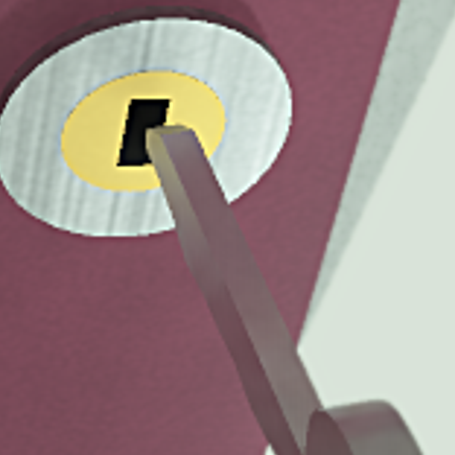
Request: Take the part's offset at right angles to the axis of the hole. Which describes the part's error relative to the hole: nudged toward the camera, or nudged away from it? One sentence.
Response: It's nudged toward the camera.
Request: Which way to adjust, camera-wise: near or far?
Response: Far.
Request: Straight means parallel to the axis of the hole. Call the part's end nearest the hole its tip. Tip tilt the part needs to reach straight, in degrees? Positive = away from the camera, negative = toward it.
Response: -1.8°
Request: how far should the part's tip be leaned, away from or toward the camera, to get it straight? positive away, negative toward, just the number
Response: -1.8°
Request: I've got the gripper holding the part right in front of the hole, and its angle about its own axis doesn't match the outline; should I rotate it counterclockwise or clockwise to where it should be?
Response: Rotate it 7.1° clockwise.
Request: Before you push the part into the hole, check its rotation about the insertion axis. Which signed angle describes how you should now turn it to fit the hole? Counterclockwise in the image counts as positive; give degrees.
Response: -7.1°
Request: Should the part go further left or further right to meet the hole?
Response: left
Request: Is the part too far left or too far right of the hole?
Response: right
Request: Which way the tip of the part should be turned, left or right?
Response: It should be turned to the right.
